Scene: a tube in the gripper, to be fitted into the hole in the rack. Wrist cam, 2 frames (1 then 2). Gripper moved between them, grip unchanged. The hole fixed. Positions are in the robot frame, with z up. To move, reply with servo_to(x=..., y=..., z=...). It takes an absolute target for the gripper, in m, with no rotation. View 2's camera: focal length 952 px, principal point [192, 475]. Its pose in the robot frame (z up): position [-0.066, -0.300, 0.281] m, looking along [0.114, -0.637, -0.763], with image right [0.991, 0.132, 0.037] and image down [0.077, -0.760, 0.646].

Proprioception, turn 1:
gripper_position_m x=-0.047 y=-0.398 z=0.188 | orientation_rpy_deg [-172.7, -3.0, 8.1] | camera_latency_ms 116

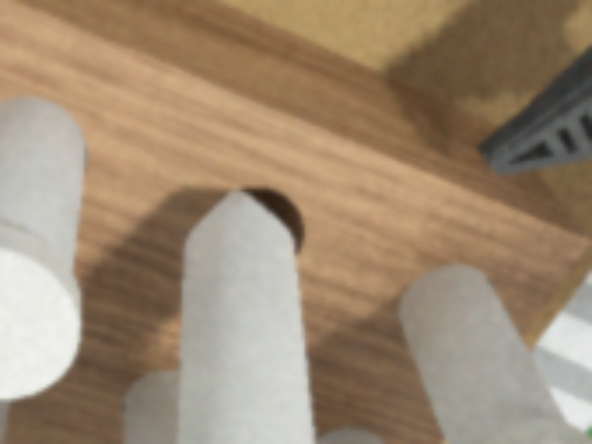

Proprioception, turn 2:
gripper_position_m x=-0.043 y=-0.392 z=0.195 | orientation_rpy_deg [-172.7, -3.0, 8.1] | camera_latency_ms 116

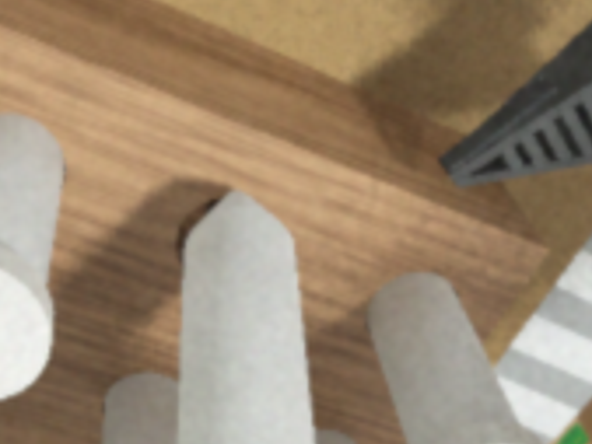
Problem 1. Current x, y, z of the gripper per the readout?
x=-0.043 y=-0.392 z=0.195

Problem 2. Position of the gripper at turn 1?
x=-0.047 y=-0.398 z=0.188
